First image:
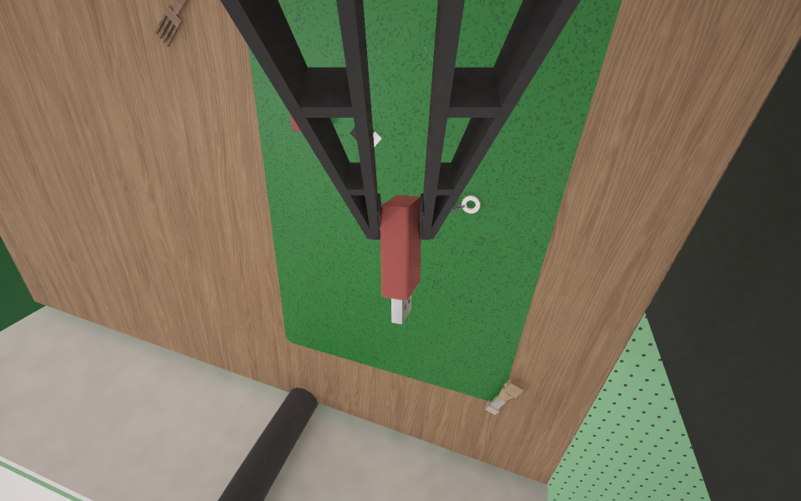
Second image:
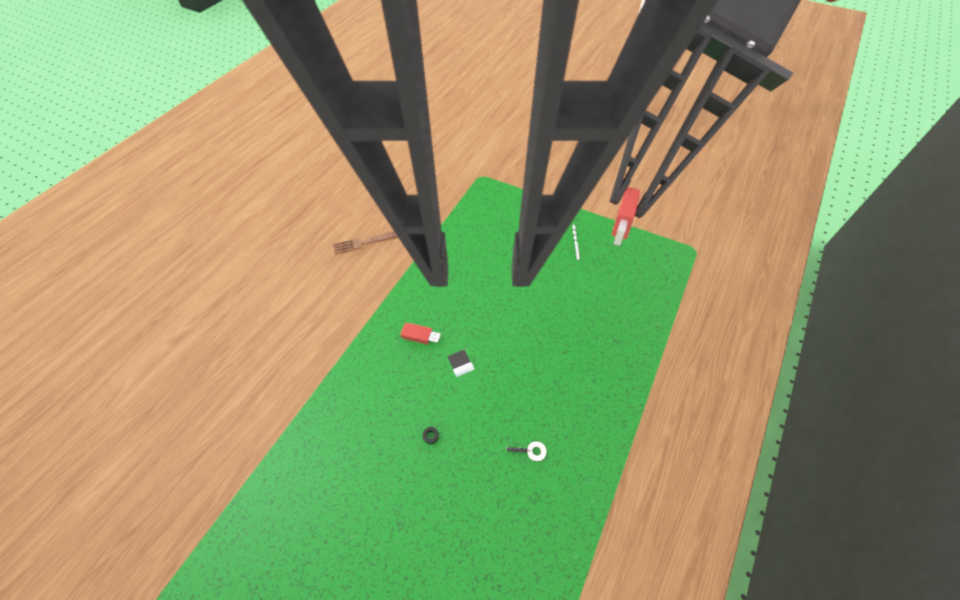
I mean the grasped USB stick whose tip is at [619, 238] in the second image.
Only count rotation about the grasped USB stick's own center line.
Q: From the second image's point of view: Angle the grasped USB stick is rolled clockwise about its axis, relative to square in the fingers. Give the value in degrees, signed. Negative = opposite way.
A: -18

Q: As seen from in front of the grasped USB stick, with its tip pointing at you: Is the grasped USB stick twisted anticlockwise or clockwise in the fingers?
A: Anticlockwise

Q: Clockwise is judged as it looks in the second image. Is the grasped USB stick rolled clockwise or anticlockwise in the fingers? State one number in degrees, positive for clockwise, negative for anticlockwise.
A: -18

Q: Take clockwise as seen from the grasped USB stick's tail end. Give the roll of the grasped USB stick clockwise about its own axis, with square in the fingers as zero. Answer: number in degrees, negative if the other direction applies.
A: 18

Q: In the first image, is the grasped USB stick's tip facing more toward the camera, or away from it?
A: Away
